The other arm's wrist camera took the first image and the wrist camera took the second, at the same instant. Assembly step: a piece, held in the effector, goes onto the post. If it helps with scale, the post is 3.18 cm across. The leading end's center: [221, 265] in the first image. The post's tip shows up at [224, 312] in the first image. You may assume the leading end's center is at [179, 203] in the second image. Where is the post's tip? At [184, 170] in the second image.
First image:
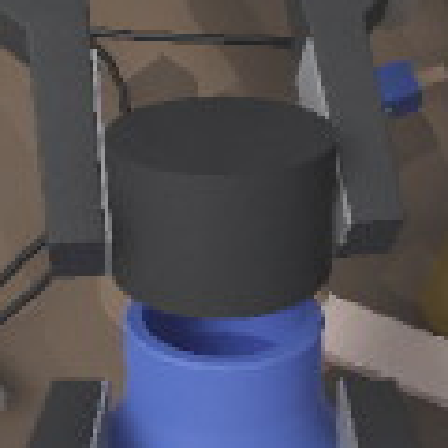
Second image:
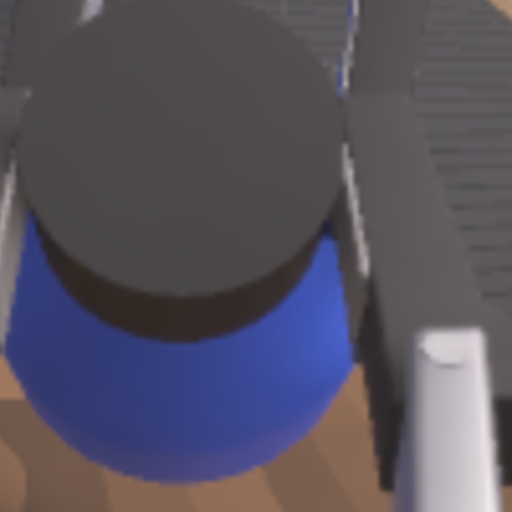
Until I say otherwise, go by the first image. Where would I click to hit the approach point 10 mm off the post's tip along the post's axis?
[224, 256]
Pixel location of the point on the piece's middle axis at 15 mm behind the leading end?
[220, 179]
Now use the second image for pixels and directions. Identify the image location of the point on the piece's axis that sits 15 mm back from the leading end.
[181, 162]
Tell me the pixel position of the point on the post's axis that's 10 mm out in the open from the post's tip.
[185, 143]
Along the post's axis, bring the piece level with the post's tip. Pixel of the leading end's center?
[179, 216]
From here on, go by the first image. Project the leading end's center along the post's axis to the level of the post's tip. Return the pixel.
[221, 293]
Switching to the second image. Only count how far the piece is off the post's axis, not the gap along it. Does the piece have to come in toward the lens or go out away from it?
out
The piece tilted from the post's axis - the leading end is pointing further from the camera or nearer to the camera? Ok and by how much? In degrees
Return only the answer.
0°
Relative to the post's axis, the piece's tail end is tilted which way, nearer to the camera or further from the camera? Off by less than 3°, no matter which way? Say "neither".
neither
